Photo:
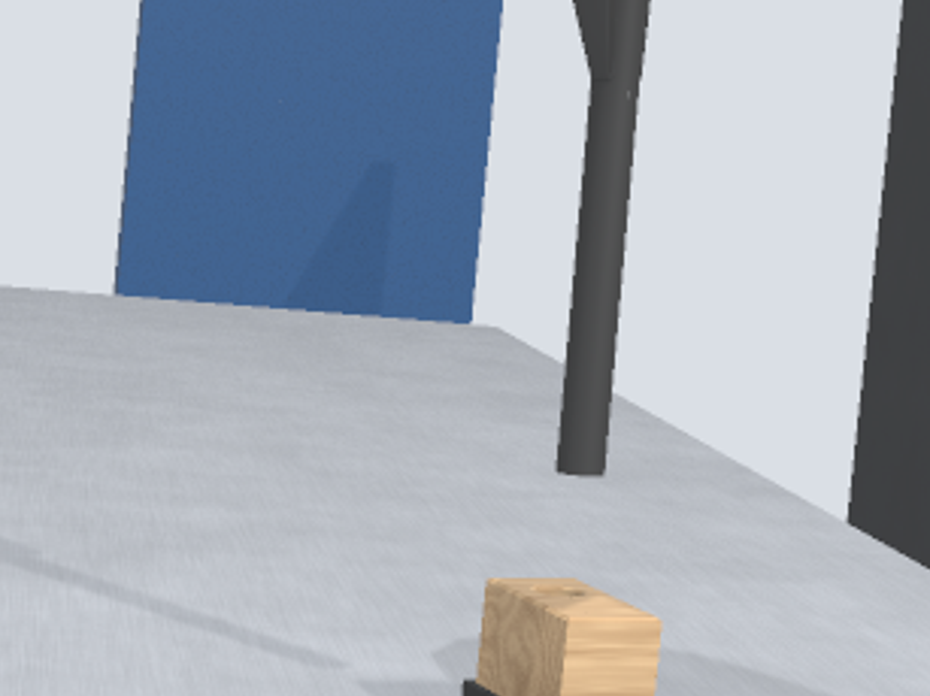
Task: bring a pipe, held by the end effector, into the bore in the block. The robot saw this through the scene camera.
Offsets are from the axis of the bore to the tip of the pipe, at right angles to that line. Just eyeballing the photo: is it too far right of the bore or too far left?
It's too far right.
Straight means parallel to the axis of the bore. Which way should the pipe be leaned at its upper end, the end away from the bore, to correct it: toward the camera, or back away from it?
Toward the camera
